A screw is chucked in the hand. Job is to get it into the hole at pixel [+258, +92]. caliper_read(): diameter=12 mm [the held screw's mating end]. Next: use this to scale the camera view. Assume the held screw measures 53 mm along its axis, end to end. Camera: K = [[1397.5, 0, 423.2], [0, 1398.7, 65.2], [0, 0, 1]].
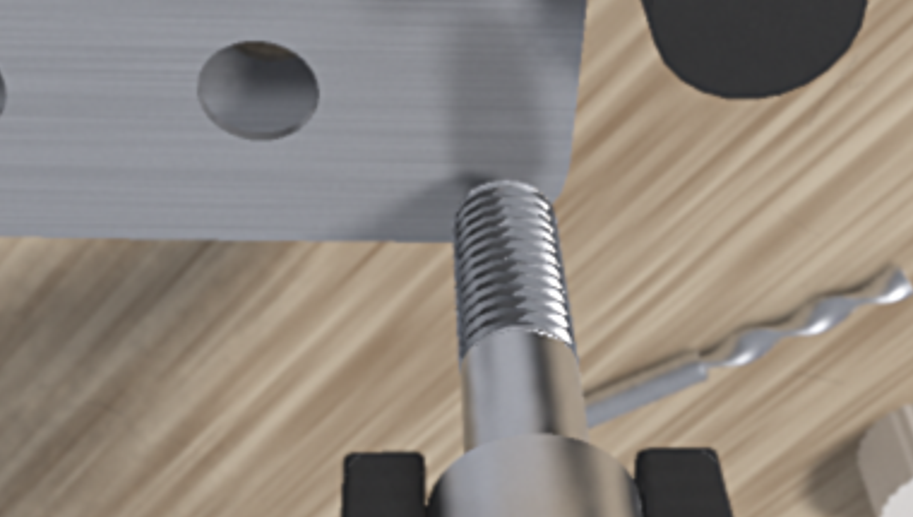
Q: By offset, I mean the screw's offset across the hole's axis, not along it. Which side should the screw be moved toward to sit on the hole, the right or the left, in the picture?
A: left
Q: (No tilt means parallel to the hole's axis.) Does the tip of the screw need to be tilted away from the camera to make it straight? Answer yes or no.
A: no
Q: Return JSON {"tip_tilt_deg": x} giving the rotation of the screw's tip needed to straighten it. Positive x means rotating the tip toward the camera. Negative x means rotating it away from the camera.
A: {"tip_tilt_deg": 3}
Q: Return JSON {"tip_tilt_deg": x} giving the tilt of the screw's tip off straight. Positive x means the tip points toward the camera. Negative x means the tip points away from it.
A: {"tip_tilt_deg": -3}
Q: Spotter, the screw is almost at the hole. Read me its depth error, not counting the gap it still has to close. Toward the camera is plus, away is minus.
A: -13.3 mm
